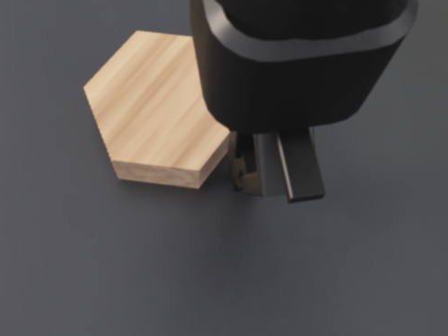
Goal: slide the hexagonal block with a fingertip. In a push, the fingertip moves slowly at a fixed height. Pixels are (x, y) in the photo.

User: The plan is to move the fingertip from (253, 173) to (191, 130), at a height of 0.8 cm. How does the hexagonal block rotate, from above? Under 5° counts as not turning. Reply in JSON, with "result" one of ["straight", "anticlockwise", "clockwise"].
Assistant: {"result": "straight"}
